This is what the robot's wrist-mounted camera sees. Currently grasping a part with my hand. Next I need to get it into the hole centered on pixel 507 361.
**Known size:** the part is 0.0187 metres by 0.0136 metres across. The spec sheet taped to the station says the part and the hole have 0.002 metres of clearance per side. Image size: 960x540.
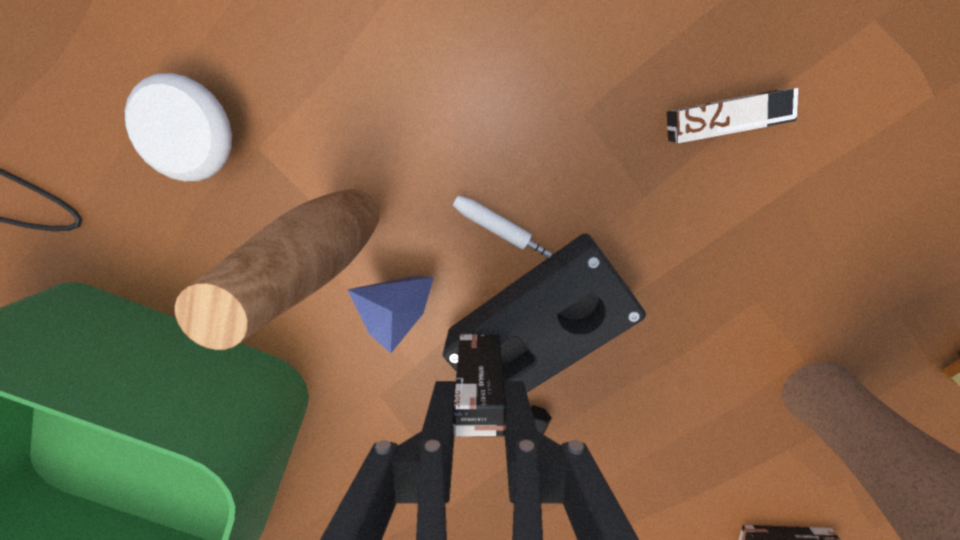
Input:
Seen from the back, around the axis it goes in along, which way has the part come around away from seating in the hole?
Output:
Clockwise
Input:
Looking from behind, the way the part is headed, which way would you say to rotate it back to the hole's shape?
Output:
Counterclockwise.
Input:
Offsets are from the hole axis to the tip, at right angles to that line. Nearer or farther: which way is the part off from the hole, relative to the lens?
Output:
Nearer
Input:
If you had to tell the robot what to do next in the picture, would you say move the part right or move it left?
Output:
I'd say move it right.
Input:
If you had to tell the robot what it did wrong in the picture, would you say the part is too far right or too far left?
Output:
I'd say it's too far left.
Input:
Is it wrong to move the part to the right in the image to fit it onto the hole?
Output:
No
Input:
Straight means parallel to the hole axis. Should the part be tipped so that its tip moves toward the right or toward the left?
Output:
Its tip should move toward the right.
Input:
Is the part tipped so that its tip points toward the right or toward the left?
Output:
Its tip points toward the left.
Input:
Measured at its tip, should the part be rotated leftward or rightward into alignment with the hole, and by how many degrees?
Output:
Rightward, 3°
